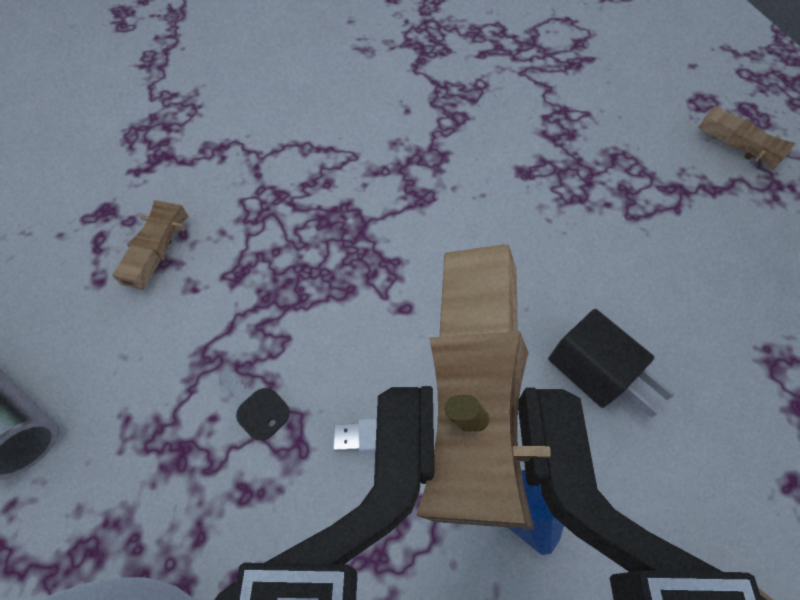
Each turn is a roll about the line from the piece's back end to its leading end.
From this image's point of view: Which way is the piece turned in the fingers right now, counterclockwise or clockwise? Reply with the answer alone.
Counterclockwise
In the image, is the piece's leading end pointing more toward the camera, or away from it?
Away
